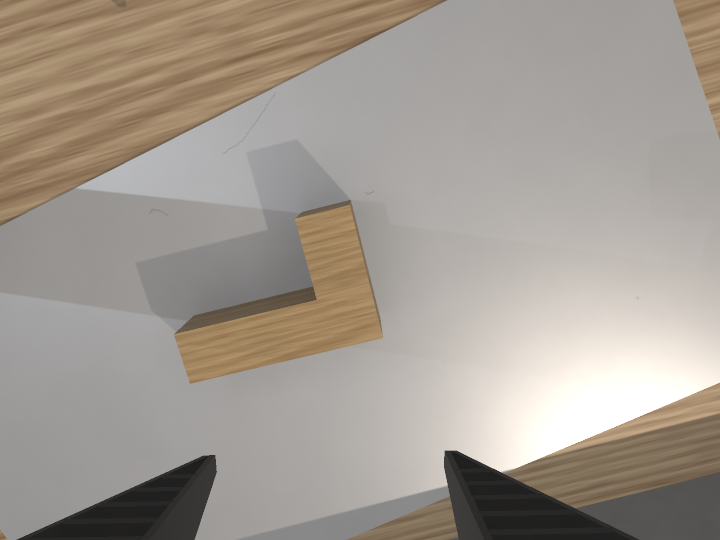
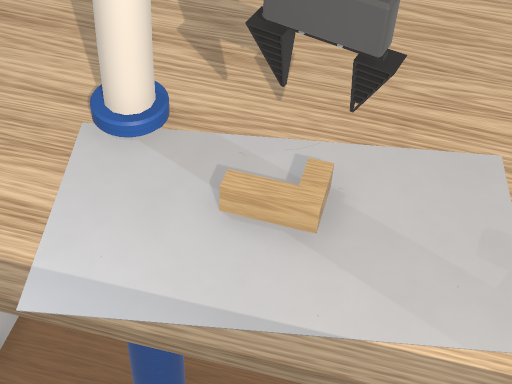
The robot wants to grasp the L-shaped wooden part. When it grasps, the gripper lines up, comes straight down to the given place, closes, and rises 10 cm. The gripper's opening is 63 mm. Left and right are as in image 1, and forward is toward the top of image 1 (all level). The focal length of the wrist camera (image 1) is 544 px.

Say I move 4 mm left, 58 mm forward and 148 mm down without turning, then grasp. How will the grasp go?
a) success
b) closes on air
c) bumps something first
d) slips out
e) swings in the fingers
a

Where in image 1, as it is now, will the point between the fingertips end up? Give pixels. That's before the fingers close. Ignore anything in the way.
(336, 206)

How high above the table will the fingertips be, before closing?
15 mm

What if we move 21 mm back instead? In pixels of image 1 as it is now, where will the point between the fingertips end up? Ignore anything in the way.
(331, 527)

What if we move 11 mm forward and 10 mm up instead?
(327, 442)

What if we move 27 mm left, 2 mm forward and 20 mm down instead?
(247, 422)

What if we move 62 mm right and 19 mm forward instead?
(559, 397)

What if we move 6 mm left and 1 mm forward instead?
(309, 459)

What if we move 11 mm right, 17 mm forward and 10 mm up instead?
(369, 420)
